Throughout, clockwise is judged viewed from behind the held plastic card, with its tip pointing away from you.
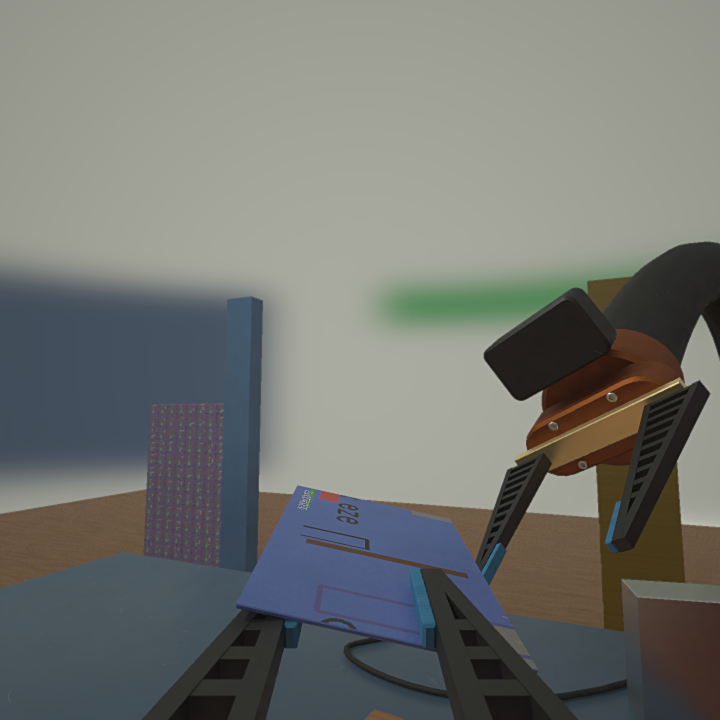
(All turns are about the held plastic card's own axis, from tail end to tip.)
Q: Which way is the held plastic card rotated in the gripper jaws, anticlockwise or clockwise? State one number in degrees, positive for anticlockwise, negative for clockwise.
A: -12

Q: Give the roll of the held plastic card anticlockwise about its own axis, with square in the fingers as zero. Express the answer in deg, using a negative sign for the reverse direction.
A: -12
